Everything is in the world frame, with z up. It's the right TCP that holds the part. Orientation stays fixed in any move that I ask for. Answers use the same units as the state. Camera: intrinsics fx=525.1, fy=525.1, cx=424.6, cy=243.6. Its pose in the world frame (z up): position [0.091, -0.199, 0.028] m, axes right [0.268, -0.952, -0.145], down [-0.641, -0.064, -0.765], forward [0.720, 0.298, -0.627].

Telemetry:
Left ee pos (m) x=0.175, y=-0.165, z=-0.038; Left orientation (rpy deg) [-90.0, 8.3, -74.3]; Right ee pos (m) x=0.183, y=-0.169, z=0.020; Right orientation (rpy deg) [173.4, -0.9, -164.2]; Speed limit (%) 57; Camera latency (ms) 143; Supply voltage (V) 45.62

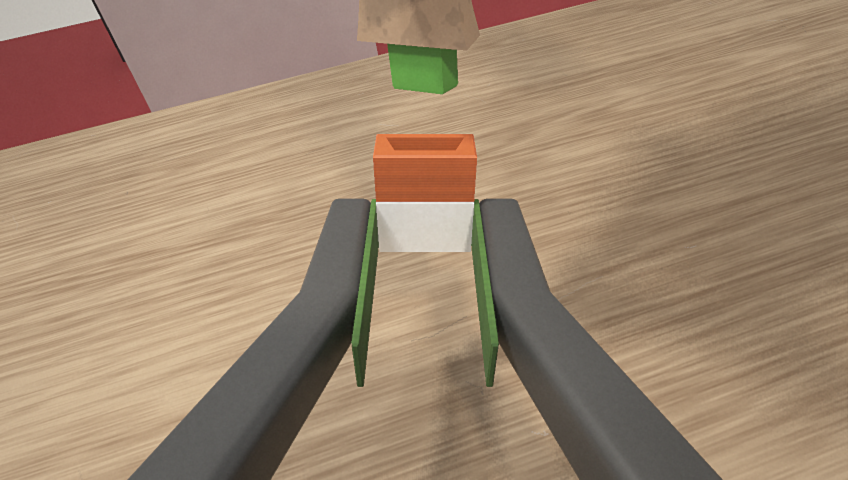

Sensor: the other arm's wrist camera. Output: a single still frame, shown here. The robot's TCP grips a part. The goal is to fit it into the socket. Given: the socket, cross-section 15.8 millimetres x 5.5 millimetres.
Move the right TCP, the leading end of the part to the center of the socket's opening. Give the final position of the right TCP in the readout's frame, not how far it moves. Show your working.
Now at x=0.183, y=-0.169, z=0.020
Move by x=-0.006, y=-0.001, z=-0.009
x: 0.183 - 0.006 = 0.177
y: -0.169 - 0.001 = -0.170
z: 0.020 - 0.009 = 0.011
Answer: x=0.177, y=-0.170, z=0.011

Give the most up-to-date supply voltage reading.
45.62 V
